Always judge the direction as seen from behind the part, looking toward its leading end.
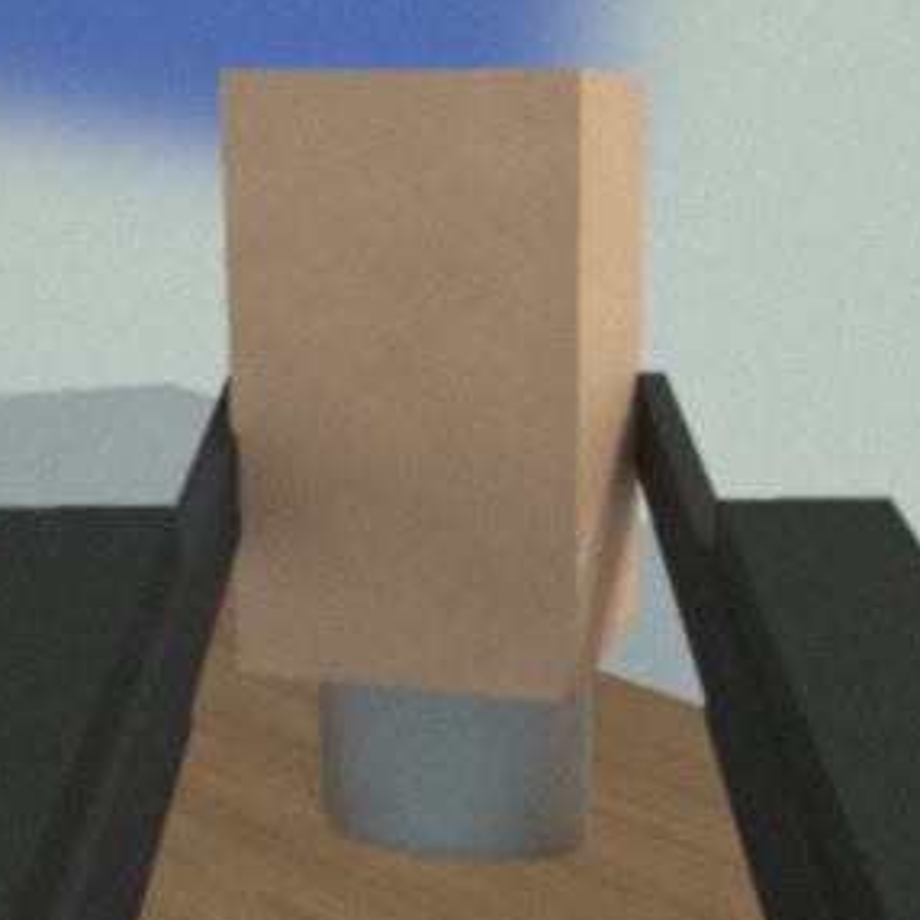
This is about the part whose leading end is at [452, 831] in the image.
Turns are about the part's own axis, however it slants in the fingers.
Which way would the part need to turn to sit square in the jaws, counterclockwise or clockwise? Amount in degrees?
counterclockwise, 17 degrees
